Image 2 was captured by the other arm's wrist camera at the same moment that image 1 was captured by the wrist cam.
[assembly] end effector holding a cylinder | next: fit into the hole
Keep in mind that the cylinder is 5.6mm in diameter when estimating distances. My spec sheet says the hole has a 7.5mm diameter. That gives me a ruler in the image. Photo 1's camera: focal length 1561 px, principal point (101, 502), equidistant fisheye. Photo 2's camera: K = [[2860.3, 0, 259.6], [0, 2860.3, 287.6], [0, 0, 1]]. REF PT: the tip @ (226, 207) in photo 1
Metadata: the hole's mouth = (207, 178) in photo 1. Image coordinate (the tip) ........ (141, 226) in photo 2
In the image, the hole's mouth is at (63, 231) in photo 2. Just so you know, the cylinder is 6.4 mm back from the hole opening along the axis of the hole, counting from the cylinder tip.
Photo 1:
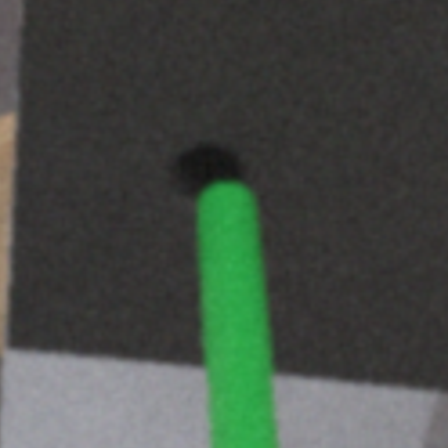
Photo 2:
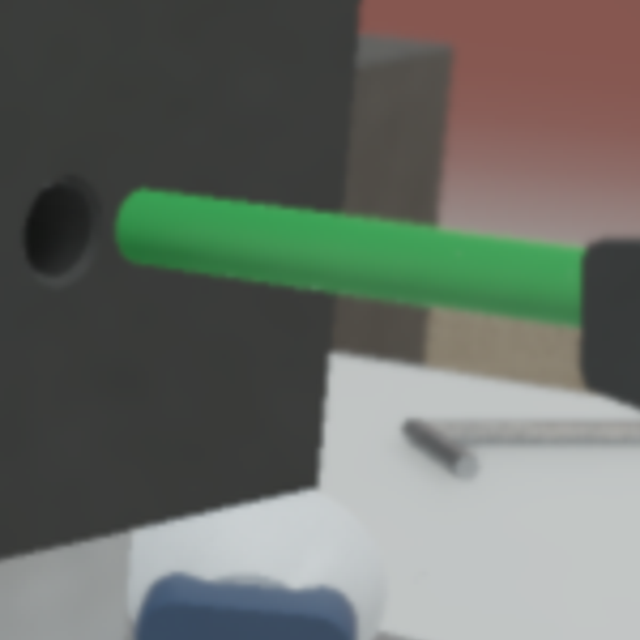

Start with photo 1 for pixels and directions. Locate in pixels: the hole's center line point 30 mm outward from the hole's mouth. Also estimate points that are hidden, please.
(205, 381)
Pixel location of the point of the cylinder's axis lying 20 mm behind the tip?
(236, 334)
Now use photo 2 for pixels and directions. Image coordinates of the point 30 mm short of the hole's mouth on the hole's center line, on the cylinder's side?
(367, 301)
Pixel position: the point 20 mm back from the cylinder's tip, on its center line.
(351, 256)
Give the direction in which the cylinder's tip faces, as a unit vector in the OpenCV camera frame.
[-0.78, -0.12, 0.61]
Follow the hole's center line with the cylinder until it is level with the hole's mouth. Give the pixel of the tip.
(80, 213)
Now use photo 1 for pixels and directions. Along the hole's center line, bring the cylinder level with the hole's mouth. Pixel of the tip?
(226, 169)
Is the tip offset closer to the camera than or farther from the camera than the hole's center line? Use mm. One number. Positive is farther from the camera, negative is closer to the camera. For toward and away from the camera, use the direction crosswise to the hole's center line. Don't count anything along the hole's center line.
-1.1
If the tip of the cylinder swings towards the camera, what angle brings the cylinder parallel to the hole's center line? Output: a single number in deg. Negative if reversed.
3
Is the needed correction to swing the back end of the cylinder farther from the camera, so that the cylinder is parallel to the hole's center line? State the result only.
Yes
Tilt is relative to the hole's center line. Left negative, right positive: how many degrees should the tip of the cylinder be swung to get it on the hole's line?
2°
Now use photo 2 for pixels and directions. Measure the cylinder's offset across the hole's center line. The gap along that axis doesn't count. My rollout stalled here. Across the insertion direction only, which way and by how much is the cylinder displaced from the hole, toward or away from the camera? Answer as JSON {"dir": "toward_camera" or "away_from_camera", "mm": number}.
{"dir": "away_from_camera", "mm": 1.4}
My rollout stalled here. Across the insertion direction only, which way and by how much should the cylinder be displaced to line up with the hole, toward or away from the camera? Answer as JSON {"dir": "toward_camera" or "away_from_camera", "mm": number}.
{"dir": "toward_camera", "mm": 1.4}
